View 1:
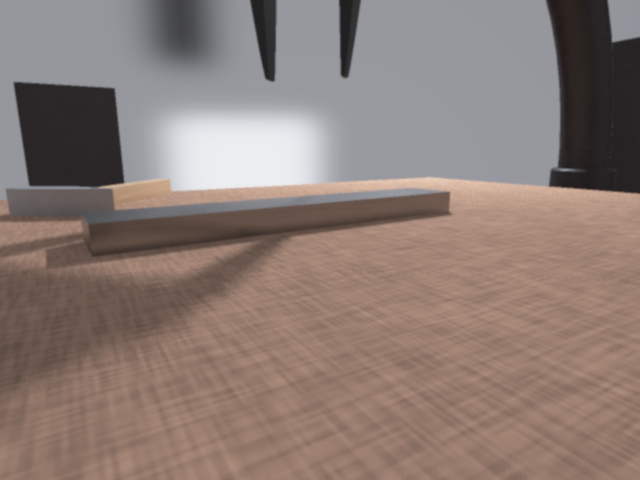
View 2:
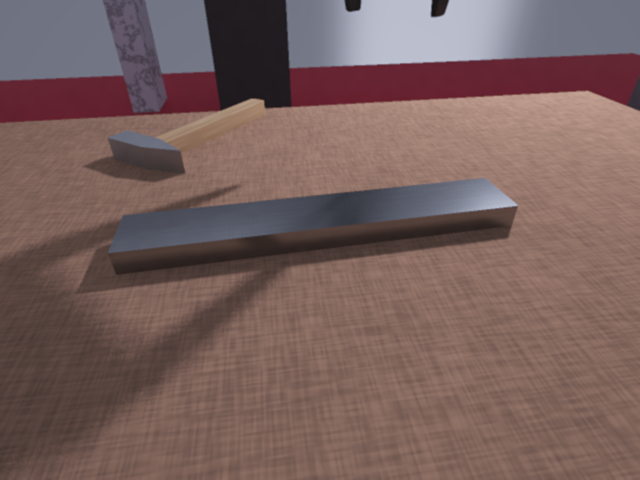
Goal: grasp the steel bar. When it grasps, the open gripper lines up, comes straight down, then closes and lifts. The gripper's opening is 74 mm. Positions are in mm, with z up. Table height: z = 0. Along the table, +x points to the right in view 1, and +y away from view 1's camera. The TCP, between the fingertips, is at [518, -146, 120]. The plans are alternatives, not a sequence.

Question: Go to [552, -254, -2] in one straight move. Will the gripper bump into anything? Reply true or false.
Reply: true

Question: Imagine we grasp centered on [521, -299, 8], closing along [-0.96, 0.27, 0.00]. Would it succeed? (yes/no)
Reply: no

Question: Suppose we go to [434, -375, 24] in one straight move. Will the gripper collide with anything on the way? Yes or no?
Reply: No
